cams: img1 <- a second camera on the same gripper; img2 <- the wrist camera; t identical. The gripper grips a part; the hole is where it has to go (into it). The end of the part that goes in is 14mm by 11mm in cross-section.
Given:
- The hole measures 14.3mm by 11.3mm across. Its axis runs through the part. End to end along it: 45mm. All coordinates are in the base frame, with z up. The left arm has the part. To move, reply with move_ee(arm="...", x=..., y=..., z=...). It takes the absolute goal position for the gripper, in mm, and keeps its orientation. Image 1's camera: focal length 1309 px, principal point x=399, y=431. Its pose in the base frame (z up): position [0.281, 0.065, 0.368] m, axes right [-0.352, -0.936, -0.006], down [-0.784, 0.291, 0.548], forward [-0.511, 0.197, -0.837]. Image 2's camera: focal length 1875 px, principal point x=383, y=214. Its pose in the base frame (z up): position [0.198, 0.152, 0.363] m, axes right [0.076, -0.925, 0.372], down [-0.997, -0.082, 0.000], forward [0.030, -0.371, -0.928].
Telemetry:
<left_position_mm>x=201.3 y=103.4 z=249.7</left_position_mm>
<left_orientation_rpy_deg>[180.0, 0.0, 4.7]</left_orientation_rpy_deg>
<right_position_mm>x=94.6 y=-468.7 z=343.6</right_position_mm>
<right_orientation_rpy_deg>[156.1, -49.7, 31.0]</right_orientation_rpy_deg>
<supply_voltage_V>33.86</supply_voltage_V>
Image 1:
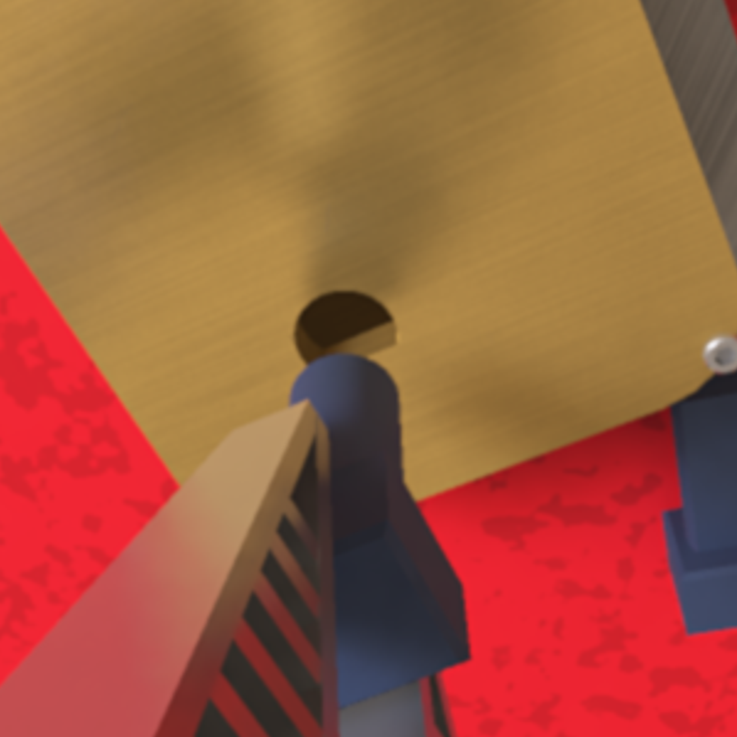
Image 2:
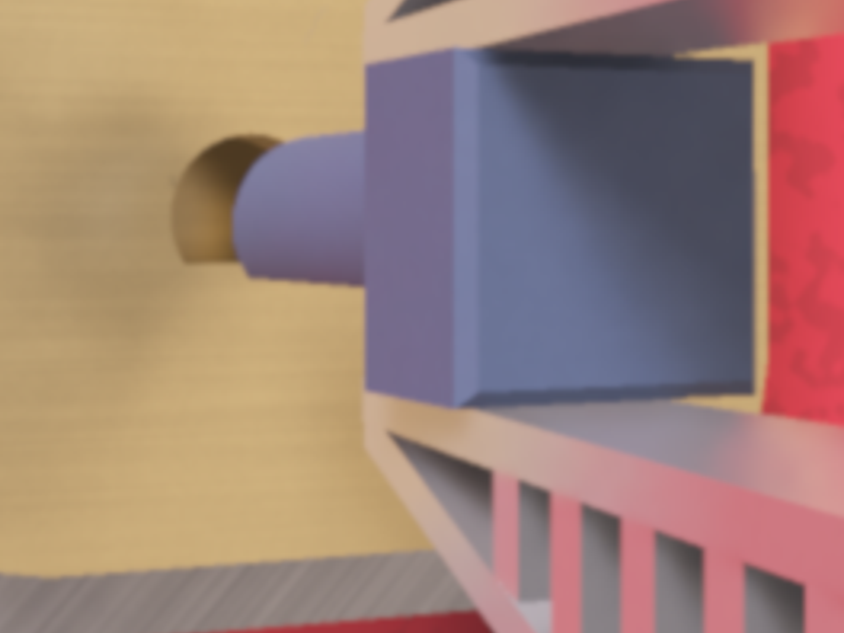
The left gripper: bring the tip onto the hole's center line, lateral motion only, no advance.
move_ee(arm="left", x=202.0, y=103.7, z=249.7)

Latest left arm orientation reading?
[180.0, 0.0, 4.7]
